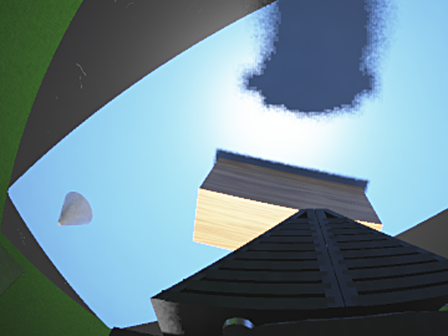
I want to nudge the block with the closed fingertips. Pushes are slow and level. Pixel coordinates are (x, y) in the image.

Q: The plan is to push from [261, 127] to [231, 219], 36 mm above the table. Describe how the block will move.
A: It slides, and turns counterclockwise by about 40° (seen from above).
